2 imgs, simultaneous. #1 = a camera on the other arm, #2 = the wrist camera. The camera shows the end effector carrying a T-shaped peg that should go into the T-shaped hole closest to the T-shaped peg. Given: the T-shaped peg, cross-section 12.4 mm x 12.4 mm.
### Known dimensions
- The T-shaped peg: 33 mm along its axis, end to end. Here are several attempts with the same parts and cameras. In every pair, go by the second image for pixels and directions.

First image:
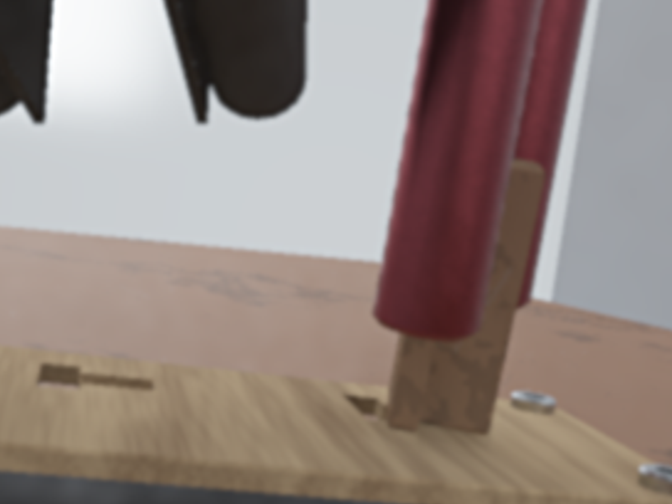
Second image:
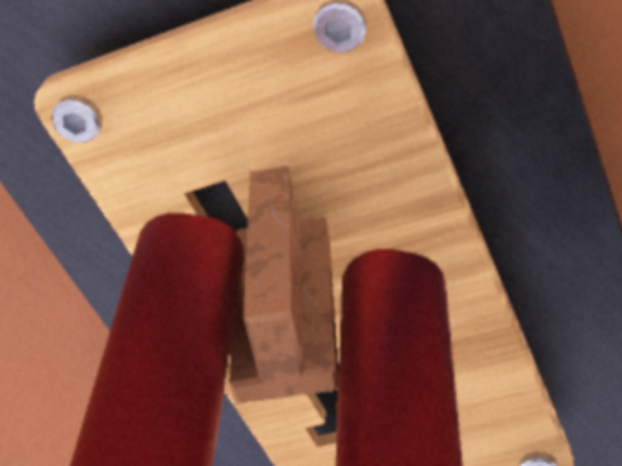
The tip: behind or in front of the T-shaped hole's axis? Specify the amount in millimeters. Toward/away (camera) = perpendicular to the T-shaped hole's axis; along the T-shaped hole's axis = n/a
In front, 6.6 mm

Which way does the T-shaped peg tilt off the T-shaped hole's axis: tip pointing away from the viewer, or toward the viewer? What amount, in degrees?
Away, 5 degrees

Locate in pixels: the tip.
(277, 205)

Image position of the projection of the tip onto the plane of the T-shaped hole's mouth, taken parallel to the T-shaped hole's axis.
(279, 200)

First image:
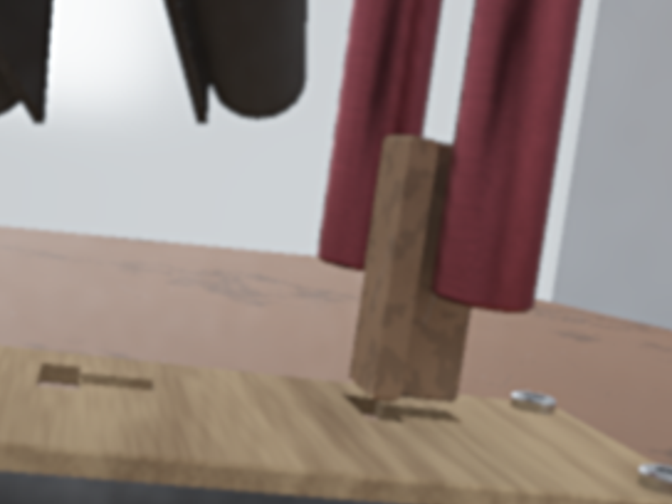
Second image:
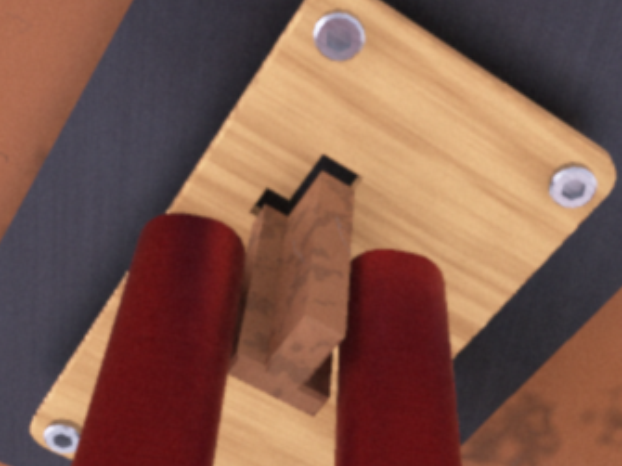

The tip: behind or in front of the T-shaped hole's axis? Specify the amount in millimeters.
Behind, 0.2 mm

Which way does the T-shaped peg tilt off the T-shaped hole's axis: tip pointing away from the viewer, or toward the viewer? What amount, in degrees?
0 degrees

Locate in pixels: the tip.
(314, 211)

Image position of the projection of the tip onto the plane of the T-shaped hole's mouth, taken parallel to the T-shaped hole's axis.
(315, 202)
